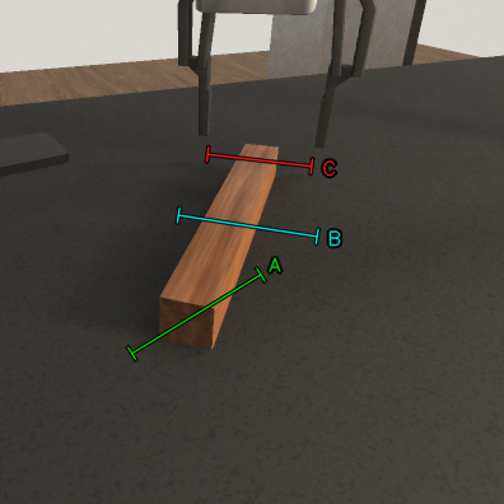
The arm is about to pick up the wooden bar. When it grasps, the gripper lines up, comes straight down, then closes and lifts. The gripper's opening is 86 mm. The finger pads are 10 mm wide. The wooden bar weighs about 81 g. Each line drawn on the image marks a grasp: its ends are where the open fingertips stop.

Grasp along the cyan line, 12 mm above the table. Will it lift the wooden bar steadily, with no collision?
Yes.
